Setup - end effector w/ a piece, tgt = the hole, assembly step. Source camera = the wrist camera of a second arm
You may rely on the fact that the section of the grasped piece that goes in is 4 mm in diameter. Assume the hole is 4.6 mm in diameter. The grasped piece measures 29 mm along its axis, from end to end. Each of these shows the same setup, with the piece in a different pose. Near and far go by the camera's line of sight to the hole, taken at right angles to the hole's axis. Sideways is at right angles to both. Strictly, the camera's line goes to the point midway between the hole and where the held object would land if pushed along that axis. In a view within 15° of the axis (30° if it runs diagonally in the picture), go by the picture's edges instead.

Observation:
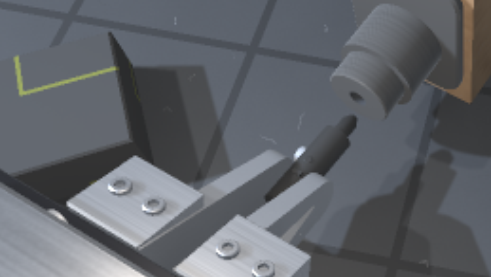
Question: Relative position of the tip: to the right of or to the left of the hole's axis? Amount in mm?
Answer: 2.0 mm right
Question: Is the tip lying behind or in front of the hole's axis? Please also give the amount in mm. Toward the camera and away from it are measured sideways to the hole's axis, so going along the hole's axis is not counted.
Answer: 5.0 mm behind
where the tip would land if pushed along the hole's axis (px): (359, 110)

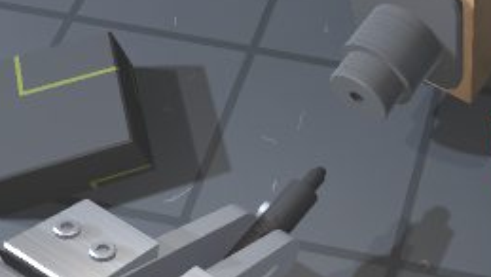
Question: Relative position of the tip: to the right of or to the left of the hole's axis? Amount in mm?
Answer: 3.5 mm right
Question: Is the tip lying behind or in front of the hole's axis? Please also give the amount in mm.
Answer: 0.2 mm behind
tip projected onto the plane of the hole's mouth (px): (369, 107)

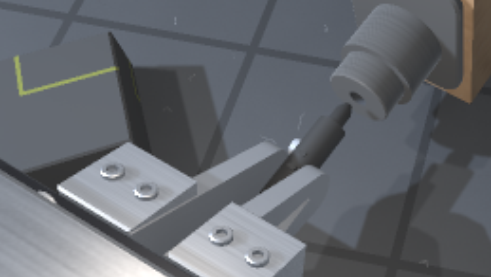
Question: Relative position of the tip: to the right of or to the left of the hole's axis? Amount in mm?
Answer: 0.7 mm left
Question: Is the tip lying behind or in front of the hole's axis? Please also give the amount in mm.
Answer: 1.1 mm behind
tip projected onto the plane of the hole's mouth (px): (354, 98)

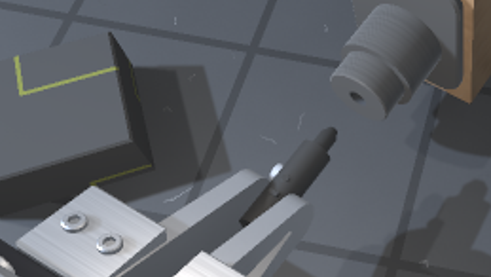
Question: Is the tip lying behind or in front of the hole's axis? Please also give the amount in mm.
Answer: 4.0 mm in front
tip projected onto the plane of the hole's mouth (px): (361, 93)

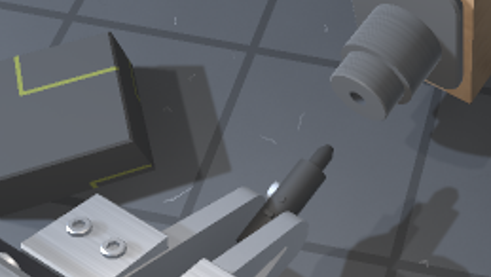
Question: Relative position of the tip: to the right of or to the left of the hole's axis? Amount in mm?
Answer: 1.8 mm right
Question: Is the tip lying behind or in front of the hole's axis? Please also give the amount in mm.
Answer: 0.0 mm
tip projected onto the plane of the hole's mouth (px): (363, 103)

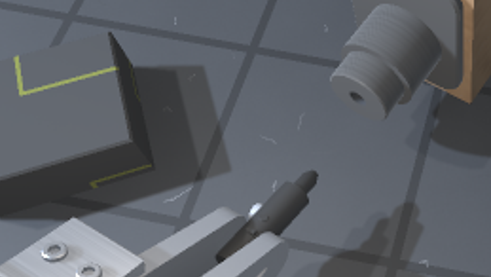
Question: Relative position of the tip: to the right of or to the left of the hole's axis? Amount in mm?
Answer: 2.6 mm right
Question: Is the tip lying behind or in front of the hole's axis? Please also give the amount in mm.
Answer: 4.9 mm behind
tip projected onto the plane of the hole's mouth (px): (361, 111)

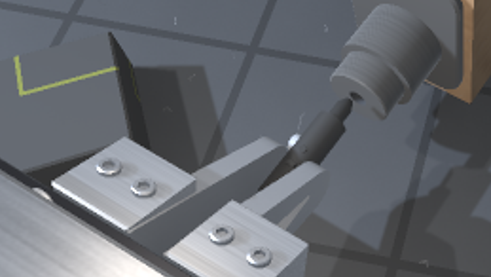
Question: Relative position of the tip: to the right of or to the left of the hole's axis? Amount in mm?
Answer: 1.3 mm left
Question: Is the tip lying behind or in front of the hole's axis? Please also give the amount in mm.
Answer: 2.6 mm in front
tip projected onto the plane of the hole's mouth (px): (356, 91)

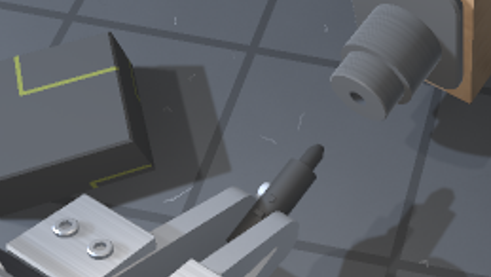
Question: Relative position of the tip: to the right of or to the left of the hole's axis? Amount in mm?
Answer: 0.0 mm
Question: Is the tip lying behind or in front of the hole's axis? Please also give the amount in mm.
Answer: 0.0 mm
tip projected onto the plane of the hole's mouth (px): (357, 98)
